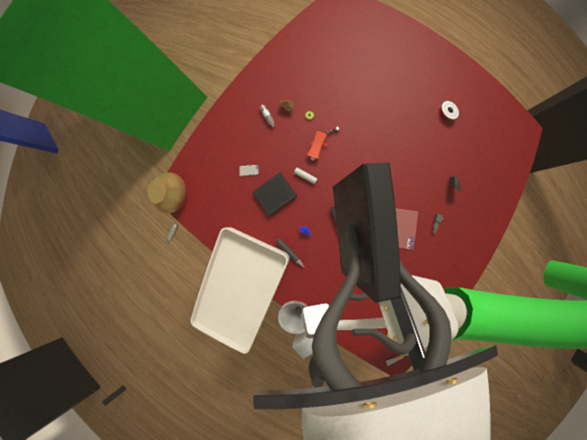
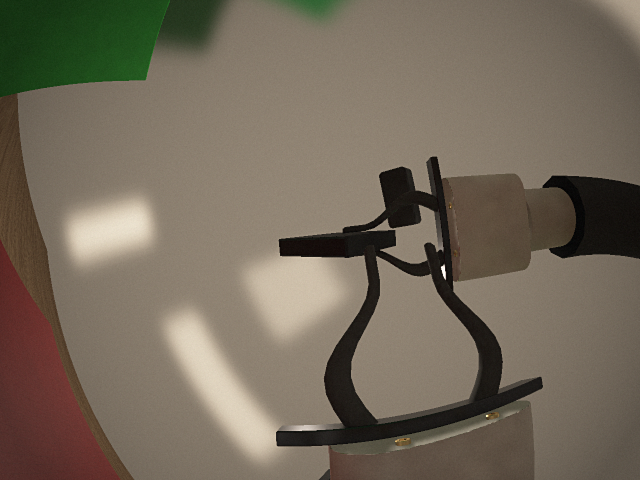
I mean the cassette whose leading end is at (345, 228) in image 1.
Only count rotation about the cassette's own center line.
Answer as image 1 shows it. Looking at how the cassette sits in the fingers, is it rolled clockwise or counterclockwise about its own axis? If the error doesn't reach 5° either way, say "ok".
ok
